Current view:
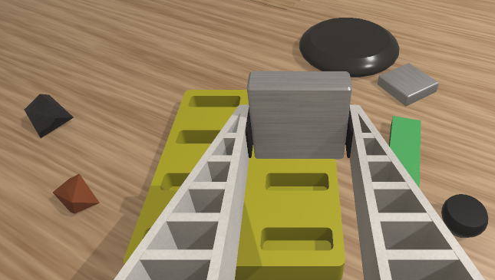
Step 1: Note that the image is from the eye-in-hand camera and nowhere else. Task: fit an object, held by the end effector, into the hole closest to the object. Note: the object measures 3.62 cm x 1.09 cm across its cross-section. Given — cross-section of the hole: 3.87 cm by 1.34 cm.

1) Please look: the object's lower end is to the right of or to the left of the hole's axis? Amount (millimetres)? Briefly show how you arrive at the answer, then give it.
Bottom at (299, 150), hole at (296, 238)
Gap along the axis ≈ 69.8 mm
Pushed straight in, it lands at (299, 238)
Its miss has a component of 2.3 px right
Scale that way ≈ 1.86 px/mm
Offset = 2.3 / 1.86 = 1.2 mm
Answer: right, 1.2 mm
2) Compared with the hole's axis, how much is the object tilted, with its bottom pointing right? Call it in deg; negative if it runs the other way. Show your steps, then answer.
Bottom at (299, 150)
30 mm back along its center line: (299, 93)
If it were straight, that would be at (299, 93)
The difference has a component of 0.2 px right
At about 2.77 px/mm, that's 0.2 / 2.77 = 0.1 mm
Its top leans asin(0.1 / 30) = 0° that way
Answer: 0
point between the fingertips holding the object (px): (299, 118)
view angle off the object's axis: 42 degrees
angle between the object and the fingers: 90 degrees
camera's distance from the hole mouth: 21.3 cm
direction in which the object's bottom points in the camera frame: [0.00, 0.75, 0.66]
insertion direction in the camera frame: [0.00, 0.75, 0.66]
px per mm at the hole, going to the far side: 1.7
